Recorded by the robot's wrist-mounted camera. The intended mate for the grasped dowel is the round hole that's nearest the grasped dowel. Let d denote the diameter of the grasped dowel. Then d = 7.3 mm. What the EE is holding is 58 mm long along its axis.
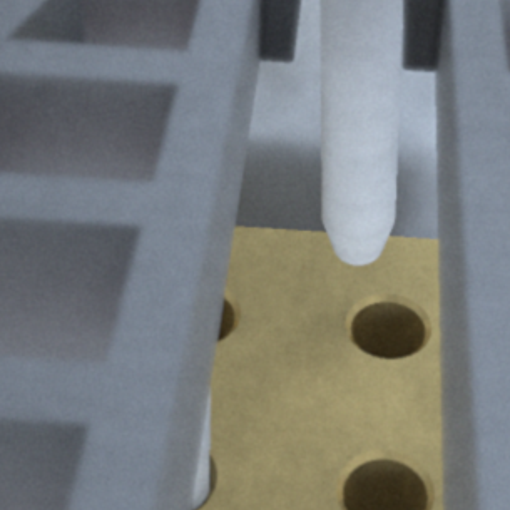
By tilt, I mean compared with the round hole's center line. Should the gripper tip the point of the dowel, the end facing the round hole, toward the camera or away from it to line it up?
Toward the camera

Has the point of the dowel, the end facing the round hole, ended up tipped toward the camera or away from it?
Away from it

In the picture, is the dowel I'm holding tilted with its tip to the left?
No

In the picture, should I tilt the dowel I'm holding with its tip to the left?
Yes

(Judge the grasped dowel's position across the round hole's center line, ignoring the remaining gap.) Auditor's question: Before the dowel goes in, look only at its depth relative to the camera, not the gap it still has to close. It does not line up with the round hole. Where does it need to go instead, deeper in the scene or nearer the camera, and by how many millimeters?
Nearer the camera, 4.1 mm

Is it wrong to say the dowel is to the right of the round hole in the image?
Yes
